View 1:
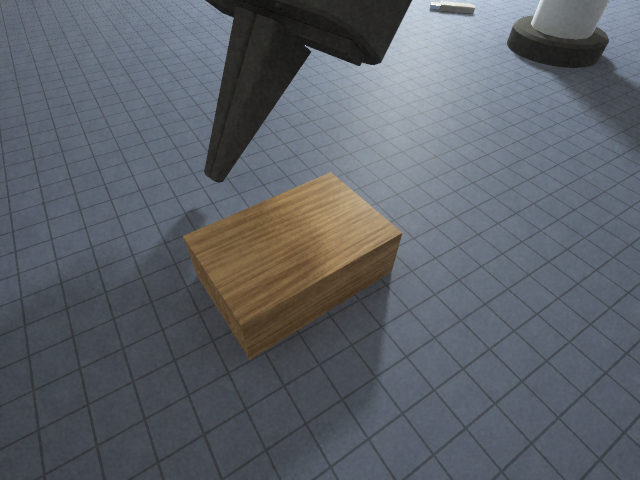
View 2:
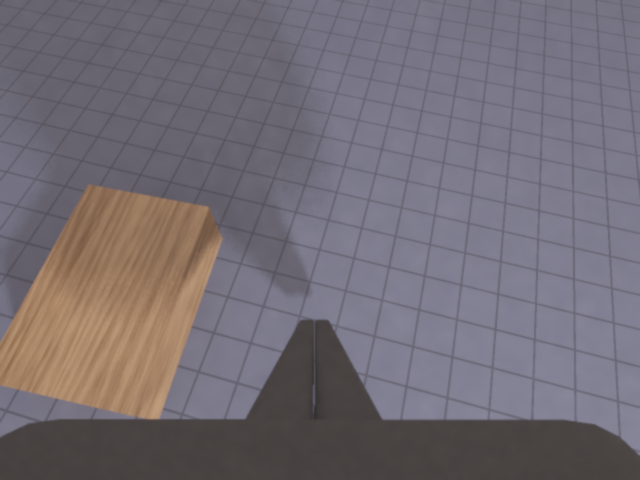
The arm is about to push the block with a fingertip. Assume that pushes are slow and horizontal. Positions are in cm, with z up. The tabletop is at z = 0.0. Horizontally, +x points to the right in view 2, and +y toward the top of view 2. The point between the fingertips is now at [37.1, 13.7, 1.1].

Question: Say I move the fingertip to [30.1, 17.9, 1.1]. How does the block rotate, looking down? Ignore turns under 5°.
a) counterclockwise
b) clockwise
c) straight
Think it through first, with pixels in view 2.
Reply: The push goes from [314, 325] to [155, 232].
In view 2, it goes mostly left.
The center of mass is at [121, 297]. Projected to the push's height, it's at [125, 300].
The push's line passes above the center of mass.
Pushing left, above the center of mass, turns it counterclockwise.
Answer: a

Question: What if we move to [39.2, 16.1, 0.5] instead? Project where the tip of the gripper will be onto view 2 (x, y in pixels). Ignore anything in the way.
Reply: [362, 276]

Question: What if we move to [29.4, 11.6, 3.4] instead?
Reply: [72, 371]

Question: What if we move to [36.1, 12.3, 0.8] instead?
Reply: [289, 365]

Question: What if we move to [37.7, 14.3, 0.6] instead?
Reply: [329, 316]
